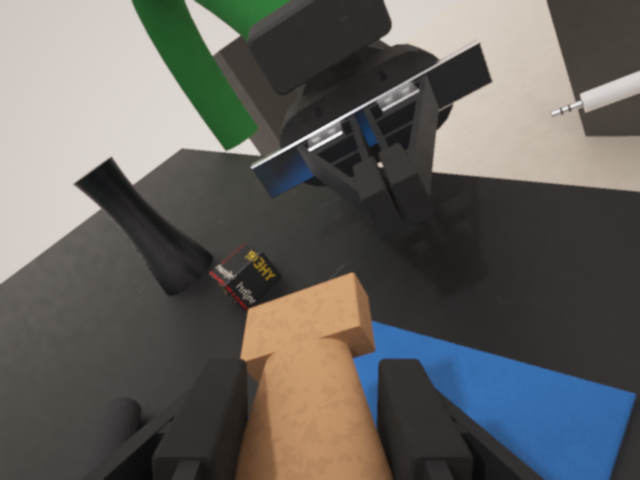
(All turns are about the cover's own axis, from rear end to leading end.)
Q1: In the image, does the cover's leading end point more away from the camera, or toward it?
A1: Away
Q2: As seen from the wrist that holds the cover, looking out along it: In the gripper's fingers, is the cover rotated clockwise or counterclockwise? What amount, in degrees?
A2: 26° counterclockwise
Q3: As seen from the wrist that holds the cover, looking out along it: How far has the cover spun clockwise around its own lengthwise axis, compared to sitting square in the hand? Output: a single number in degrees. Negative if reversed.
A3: -26
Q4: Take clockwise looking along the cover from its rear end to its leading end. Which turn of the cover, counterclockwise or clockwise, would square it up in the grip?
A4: Clockwise
